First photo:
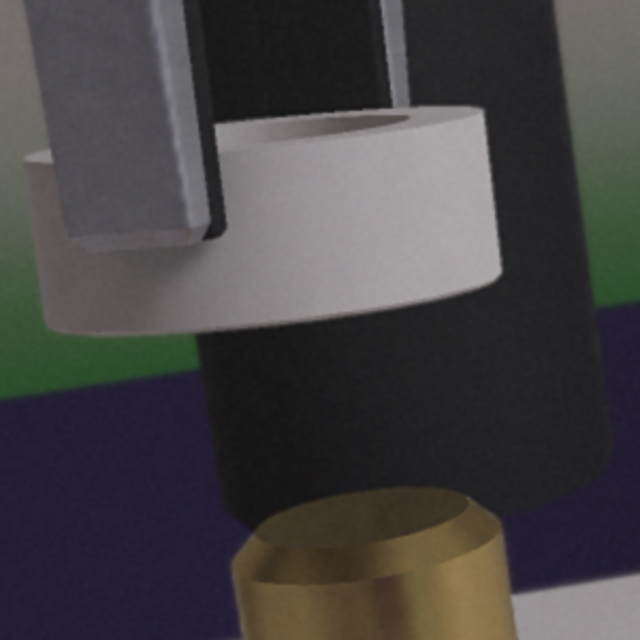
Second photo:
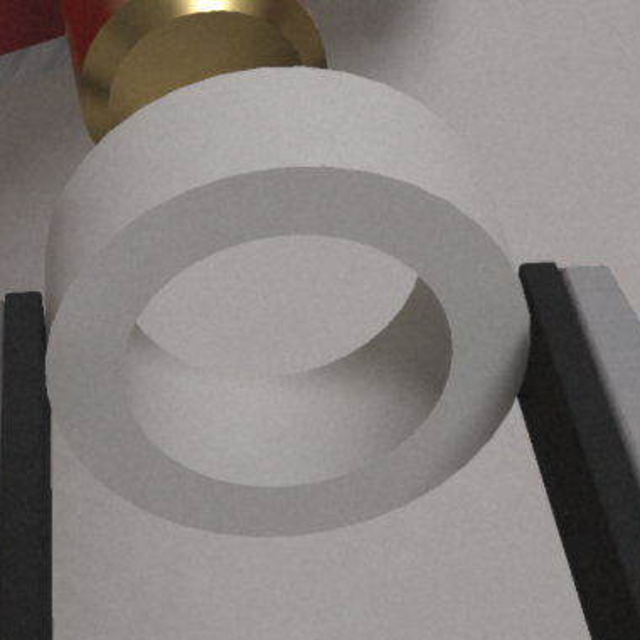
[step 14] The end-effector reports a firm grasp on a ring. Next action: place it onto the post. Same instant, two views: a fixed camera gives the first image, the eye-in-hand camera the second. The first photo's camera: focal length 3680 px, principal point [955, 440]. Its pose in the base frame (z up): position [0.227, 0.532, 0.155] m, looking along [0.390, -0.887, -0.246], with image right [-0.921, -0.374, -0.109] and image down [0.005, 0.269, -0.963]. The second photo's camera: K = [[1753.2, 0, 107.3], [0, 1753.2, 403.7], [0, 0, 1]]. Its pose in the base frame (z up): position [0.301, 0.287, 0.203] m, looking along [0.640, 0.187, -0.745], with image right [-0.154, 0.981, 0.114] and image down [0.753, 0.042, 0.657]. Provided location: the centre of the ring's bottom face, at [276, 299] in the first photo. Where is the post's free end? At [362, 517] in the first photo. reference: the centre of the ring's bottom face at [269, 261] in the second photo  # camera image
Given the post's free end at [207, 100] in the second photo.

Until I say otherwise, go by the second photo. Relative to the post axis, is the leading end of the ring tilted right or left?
Right

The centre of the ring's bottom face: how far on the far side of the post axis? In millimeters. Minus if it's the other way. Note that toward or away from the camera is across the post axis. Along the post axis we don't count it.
+3.5
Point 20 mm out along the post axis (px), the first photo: [319, 241]
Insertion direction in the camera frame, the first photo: [0.11, 0.96, 0.25]
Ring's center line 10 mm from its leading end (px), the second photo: [284, 353]
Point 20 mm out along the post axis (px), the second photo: [254, 257]
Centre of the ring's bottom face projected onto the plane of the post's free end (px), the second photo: [230, 133]
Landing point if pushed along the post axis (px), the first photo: [312, 526]
